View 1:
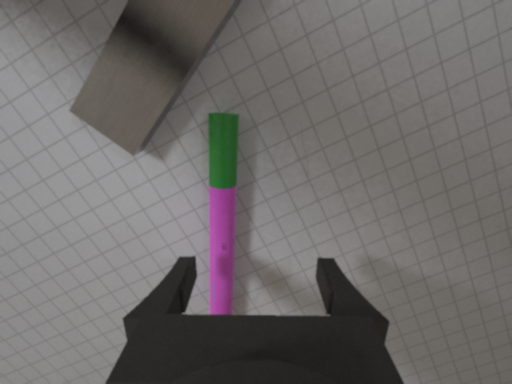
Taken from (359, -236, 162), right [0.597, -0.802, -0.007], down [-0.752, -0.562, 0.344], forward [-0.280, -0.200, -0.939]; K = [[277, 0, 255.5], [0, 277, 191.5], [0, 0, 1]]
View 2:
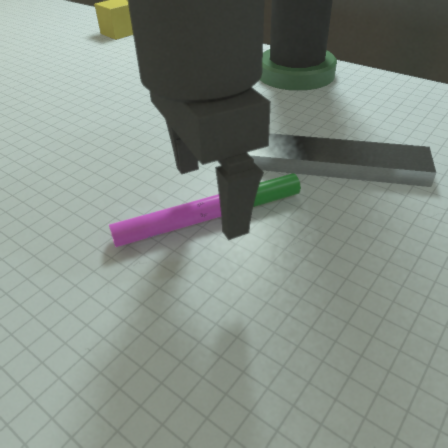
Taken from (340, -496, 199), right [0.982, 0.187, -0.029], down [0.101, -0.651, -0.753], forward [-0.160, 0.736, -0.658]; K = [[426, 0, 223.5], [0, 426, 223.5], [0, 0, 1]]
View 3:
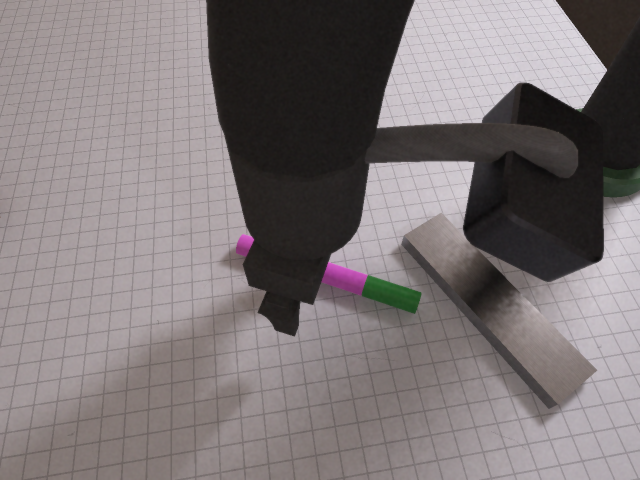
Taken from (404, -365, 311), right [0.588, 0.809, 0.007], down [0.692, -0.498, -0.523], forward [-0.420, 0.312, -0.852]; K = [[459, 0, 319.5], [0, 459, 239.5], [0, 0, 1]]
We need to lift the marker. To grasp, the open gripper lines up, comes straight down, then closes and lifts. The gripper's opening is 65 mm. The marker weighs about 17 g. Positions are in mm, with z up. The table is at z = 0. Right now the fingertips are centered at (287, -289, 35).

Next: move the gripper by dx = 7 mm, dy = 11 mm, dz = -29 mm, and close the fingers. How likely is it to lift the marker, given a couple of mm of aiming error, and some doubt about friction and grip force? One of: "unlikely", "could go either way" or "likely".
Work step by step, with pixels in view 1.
Open fingertips: (197, 221) and (301, 222)
Their height above the table: 6 mm
Way in: clear.
The fingers overlap it by 10 mm from their tips.
Width at the pads: 15 mm
Once gripped, the pads press on it head-on.
Weight: about 17 g
Center of mass: (222, 229), 4 mm horizontally from the middle of where it's gripped
The pads can hold that.
Answer: likely

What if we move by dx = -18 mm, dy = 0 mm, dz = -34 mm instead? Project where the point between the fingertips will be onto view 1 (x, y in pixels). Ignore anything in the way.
(240, 254)

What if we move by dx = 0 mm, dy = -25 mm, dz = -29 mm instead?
(286, 259)
